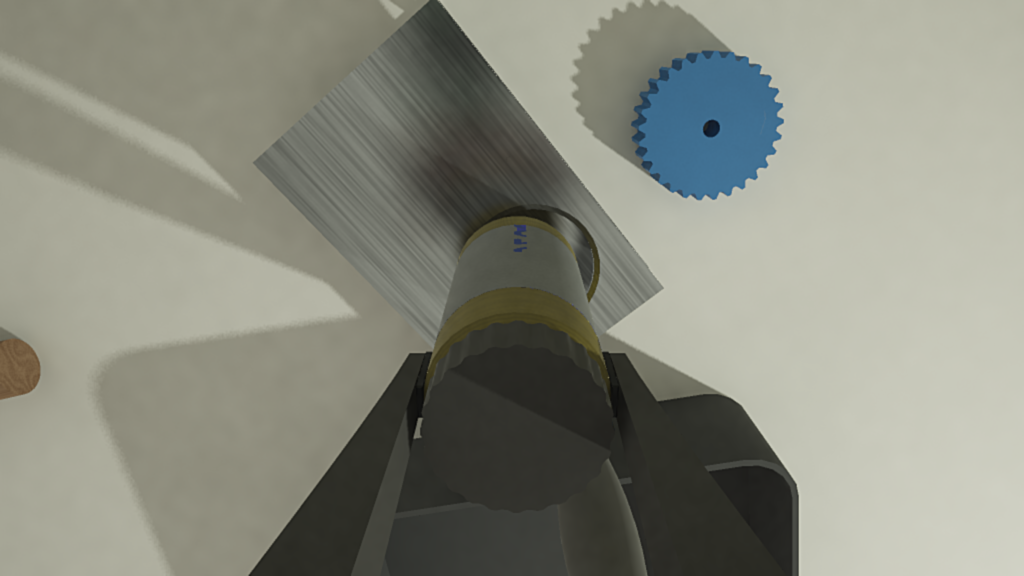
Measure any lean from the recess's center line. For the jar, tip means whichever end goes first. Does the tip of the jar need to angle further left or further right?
Further left

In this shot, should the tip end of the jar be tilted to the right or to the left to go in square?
It should be tilted to the left.

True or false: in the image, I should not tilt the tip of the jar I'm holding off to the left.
False

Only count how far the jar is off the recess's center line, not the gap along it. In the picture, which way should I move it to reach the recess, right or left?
right

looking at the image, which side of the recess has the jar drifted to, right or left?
left

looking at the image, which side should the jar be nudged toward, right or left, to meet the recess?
right
